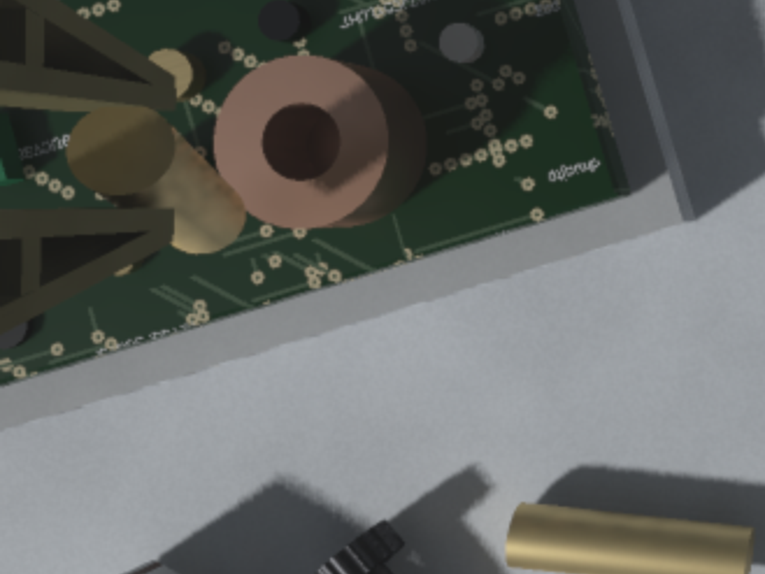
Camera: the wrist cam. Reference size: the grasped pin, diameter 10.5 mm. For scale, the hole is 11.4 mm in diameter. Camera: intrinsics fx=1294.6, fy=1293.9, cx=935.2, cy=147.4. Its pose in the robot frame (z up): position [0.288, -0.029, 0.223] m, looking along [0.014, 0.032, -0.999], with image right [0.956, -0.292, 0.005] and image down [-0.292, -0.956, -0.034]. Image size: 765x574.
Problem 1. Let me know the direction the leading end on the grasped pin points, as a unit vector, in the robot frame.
[-0.34, -0.12, -0.93]
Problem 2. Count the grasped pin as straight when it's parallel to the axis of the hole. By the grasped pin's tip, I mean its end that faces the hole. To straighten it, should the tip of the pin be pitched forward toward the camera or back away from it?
The tip should be pitched forward toward the camera.
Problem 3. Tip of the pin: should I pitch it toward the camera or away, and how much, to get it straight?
Toward, 17°
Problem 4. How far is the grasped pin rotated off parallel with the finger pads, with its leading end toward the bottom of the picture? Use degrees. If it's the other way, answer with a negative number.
12
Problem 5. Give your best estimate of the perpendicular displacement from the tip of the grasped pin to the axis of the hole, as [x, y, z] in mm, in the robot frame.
[11.6, 7.6, 0.0]
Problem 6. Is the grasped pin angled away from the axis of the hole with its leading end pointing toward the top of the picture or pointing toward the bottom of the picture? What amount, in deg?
down, 12 degrees
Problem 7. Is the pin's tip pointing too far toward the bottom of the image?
Yes
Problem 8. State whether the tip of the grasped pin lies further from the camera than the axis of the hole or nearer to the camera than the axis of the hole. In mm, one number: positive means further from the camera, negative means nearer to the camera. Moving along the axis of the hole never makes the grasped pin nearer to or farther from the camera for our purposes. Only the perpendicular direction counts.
8.7
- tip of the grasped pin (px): (203, 216)
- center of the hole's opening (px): (301, 141)
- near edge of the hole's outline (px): (340, 142)
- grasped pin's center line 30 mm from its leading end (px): (143, 166)
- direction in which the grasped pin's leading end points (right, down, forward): [-0.29, 0.24, 0.93]
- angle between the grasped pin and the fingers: 21 degrees
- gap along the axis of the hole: 9.0 mm
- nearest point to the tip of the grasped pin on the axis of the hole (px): (269, 139)
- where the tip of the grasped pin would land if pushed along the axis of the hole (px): (238, 215)
